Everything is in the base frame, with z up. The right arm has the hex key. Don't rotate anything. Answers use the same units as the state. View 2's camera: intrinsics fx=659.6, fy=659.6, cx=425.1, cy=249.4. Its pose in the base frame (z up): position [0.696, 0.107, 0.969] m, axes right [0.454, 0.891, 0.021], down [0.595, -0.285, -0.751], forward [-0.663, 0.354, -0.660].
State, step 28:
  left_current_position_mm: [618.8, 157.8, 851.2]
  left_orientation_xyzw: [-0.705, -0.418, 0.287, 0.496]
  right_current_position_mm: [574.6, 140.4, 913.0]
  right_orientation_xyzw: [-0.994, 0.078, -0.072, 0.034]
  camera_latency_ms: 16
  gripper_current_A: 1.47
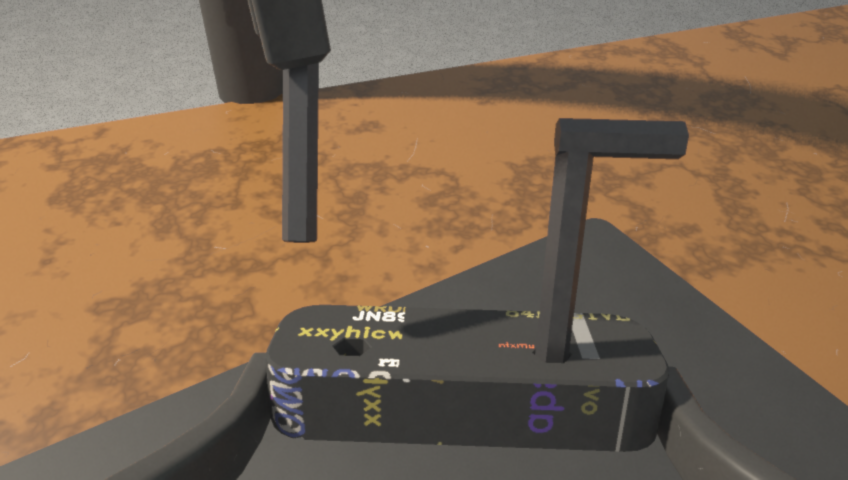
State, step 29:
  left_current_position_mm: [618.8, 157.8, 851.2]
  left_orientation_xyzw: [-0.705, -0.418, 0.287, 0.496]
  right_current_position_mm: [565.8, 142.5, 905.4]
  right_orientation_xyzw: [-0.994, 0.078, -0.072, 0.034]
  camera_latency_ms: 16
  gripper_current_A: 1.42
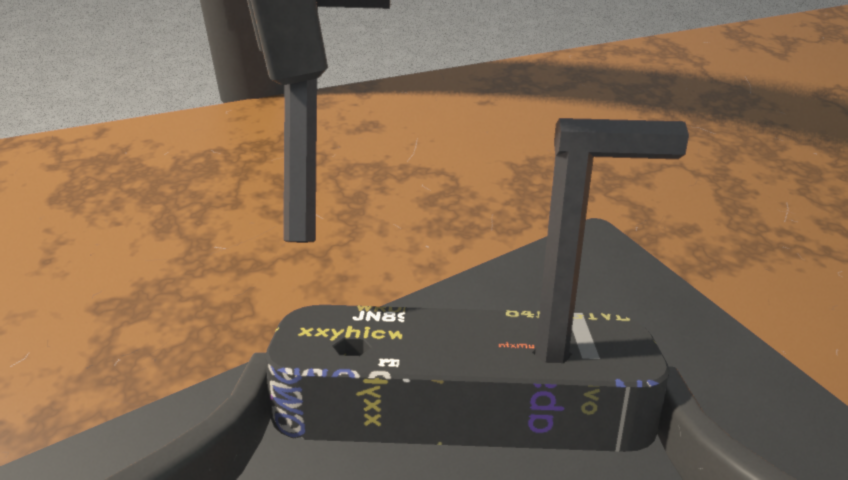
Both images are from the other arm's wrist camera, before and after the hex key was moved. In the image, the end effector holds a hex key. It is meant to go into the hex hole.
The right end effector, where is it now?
[565.8, 142.5, 905.4]
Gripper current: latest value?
1.42 A
